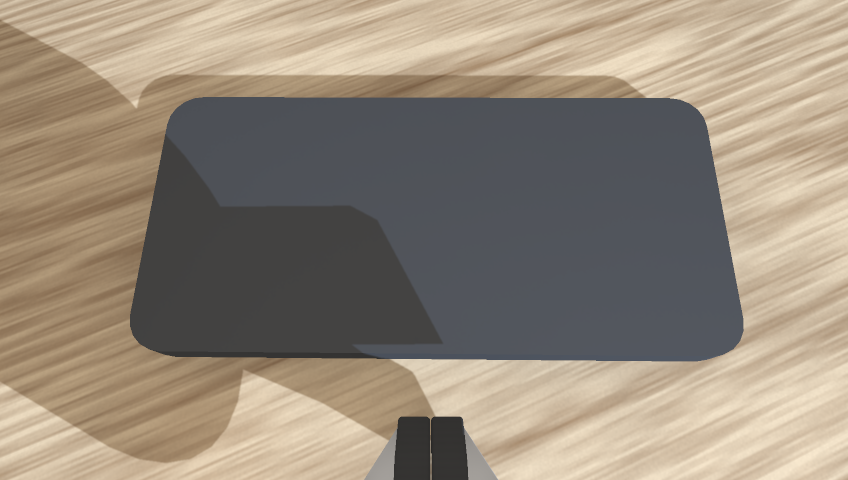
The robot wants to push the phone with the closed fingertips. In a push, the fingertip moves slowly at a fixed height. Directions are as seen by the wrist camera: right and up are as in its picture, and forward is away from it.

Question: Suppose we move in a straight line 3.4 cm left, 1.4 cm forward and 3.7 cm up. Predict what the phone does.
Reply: It slides, and turns clockwise by about 20° (seen from above).

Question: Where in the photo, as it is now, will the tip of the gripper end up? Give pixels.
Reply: (295, 271)

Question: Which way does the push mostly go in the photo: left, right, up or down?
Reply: up
